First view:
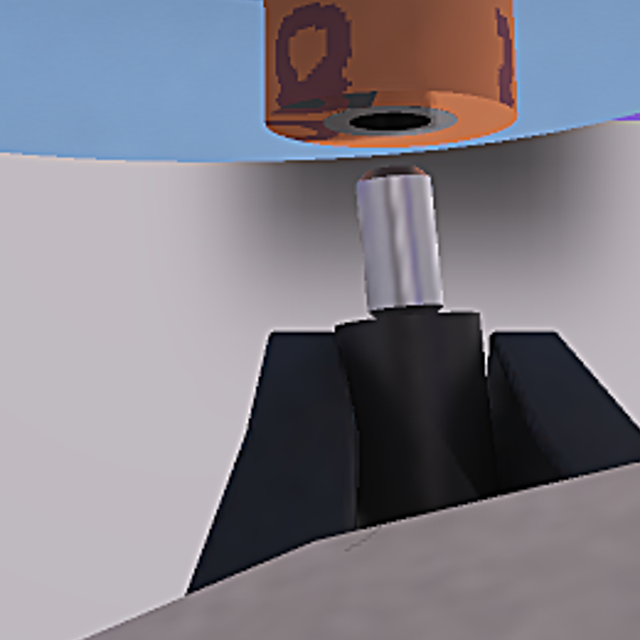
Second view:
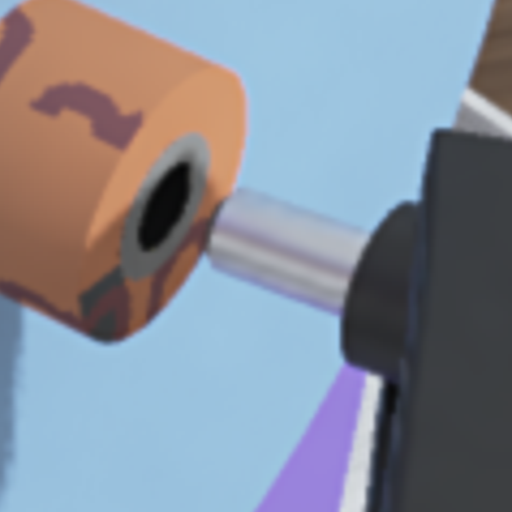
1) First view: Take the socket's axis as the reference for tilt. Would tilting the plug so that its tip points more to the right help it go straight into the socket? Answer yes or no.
yes

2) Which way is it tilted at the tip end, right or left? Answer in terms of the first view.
left

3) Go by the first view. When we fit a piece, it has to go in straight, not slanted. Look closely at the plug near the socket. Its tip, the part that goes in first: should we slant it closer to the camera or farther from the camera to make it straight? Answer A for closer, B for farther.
B
